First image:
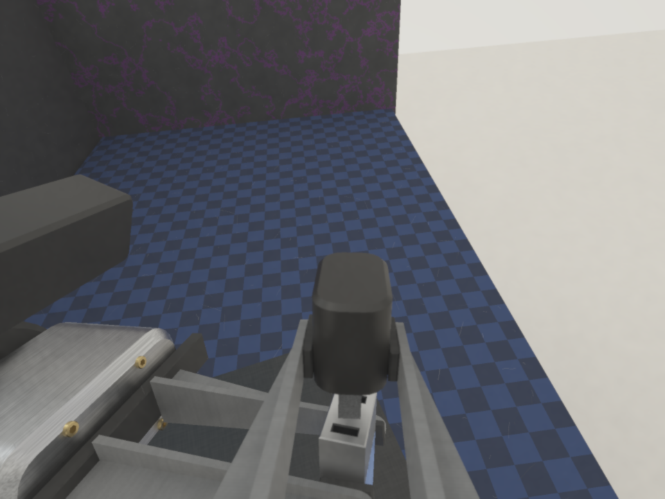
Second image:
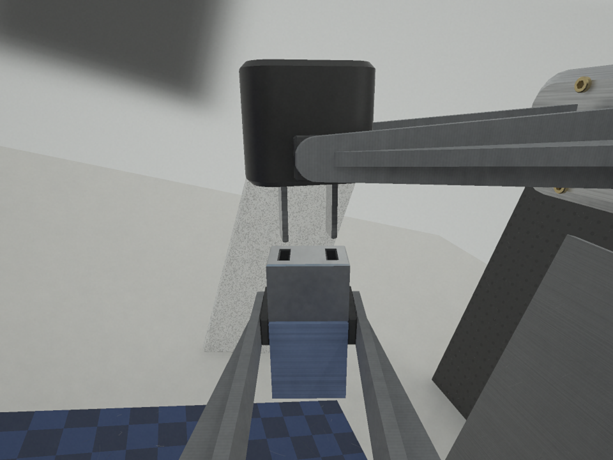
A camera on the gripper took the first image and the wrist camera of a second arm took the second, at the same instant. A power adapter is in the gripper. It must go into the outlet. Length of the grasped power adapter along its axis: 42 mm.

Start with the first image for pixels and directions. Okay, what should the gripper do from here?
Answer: Roll the power adapter 11 degrees clockwise, as seen from its rear end. Then slide it straight in.
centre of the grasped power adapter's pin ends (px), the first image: (349, 400)
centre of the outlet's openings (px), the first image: (349, 413)
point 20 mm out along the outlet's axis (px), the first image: (350, 359)
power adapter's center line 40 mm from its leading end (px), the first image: (352, 281)
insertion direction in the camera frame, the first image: [0.01, 0.92, 0.40]
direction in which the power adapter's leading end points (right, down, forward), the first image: [0.00, 0.92, 0.40]
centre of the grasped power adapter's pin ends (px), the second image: (307, 237)
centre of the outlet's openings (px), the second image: (307, 254)
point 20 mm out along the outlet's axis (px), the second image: (307, 180)
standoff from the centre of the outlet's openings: 5 mm
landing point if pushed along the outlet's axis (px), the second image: (308, 254)
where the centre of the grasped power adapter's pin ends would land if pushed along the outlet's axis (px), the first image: (349, 413)
